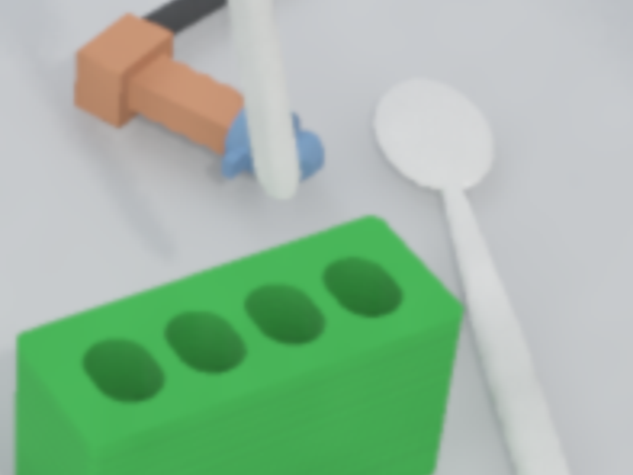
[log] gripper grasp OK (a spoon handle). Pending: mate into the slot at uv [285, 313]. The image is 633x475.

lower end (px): [280, 193]
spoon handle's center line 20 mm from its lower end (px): [265, 97]
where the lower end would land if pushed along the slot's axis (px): [273, 264]
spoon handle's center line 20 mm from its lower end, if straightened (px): [289, 112]

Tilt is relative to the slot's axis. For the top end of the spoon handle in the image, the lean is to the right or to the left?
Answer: left

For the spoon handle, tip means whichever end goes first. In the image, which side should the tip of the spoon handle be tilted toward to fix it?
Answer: Left

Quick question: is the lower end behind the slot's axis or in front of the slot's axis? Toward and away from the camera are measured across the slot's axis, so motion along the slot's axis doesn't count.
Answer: behind

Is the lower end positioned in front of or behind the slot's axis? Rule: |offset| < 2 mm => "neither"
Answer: behind

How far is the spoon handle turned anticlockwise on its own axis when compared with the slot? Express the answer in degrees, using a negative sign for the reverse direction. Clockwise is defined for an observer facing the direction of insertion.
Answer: 4.8

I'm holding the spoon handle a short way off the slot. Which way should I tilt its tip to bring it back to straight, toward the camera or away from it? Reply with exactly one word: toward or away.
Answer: away
